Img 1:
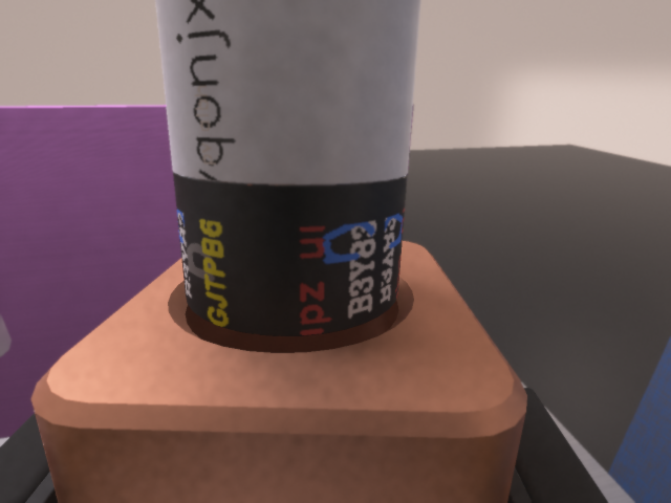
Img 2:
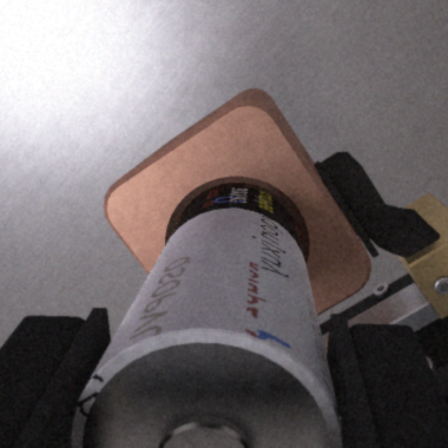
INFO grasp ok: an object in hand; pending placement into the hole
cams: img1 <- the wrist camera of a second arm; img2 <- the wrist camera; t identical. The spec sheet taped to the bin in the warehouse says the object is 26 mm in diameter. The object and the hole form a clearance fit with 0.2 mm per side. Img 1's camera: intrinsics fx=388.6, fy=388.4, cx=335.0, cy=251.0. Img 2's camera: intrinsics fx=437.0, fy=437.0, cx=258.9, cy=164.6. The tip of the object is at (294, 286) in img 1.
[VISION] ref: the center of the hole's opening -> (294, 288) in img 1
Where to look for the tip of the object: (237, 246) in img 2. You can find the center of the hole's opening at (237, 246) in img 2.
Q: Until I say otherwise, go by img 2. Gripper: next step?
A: It's lined up and straight, so guide it straight in.
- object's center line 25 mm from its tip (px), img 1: (292, 72)
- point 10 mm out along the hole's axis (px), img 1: (293, 210)
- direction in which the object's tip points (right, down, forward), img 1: [-0.02, 0.95, 0.30]
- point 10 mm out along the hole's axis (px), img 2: (234, 267)
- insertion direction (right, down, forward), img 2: [0.01, -0.21, 0.98]
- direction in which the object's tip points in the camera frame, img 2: [0.01, -0.21, 0.98]
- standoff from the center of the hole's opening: 0.2 mm
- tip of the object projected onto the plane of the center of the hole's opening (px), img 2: (237, 246)
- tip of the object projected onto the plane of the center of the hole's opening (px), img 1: (294, 288)
